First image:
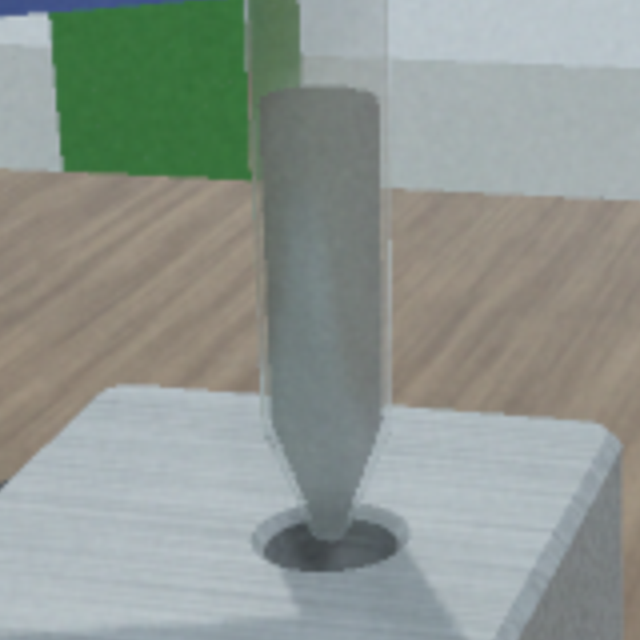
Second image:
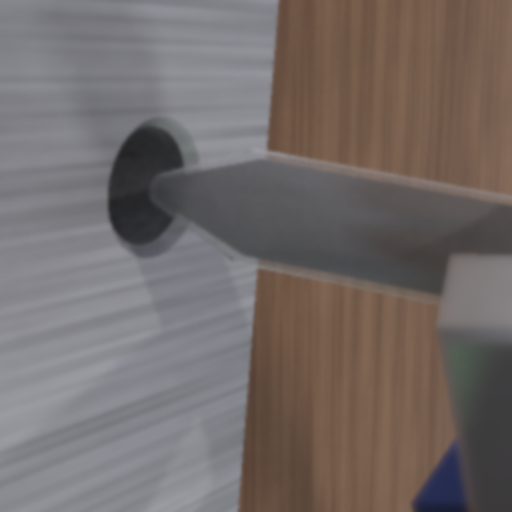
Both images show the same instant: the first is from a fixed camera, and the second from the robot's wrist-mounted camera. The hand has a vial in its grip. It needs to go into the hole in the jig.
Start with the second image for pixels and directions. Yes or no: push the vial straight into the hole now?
Yes. It's lined up and straight, so push it straight in.
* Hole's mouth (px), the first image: (330,536)
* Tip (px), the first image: (330,534)
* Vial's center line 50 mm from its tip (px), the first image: (317,27)
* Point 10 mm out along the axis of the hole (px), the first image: (324,443)
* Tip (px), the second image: (157,188)
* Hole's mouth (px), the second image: (156,188)
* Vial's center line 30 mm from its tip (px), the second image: (403,236)
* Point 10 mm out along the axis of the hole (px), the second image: (234,205)
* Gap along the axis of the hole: 0.2 mm
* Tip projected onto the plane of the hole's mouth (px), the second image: (156,188)
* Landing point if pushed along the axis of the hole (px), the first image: (330,536)
